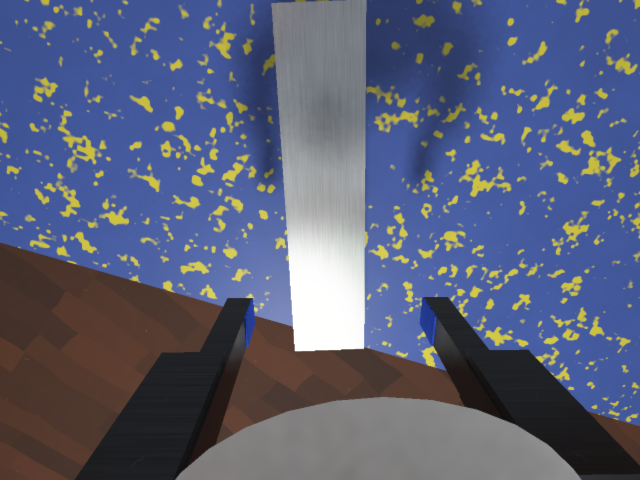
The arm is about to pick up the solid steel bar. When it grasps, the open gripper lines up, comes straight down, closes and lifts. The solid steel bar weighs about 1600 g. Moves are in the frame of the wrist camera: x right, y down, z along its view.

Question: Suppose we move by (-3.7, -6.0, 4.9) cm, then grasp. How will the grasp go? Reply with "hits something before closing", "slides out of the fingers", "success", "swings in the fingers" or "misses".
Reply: hits something before closing

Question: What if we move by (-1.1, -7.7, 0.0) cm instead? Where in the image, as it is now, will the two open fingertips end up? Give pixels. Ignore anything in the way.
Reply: (231, 144) and (398, 144)

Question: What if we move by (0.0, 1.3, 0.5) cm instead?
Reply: (256, 336) and (417, 335)
